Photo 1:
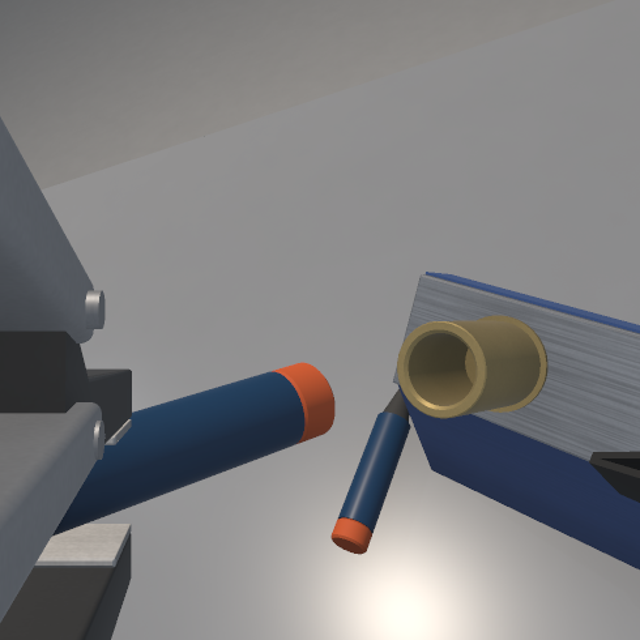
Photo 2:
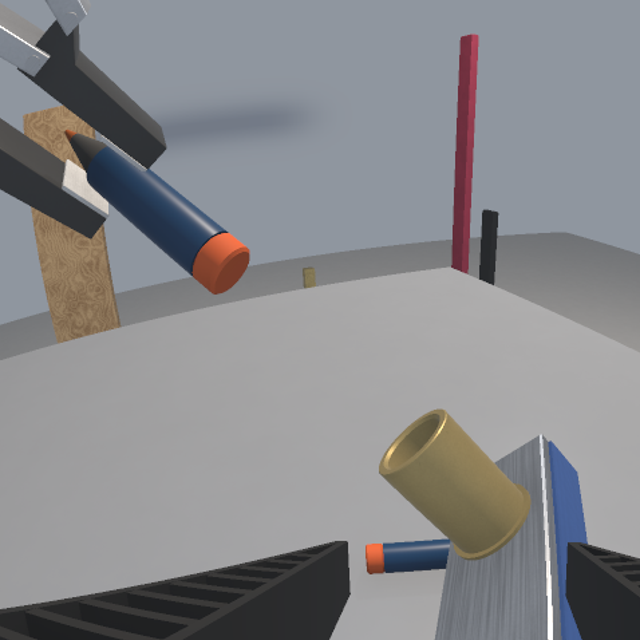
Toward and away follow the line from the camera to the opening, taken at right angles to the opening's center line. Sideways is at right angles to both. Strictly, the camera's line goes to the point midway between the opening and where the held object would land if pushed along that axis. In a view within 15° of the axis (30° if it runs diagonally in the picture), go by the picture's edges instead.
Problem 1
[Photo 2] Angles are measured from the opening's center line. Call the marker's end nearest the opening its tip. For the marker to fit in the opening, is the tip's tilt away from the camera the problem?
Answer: No
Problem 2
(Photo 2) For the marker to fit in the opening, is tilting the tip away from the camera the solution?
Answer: Yes
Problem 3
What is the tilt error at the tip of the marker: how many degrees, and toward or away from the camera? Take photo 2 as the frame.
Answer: 15° toward the camera
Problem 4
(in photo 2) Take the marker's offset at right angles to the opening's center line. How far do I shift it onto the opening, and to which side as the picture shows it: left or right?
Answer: 4.6 mm to the right
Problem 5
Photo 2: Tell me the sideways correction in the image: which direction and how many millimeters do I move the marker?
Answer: Right, 4.6 mm
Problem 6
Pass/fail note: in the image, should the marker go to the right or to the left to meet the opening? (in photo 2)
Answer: To the right
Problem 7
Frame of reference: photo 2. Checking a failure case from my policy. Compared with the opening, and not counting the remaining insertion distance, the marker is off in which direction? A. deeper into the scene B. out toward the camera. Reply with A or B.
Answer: B
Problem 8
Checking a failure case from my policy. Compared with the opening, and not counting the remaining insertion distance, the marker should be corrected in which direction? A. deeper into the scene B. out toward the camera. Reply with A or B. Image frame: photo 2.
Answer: A
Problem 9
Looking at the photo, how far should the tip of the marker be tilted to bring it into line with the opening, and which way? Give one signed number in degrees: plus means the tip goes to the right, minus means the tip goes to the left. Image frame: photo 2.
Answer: -8°
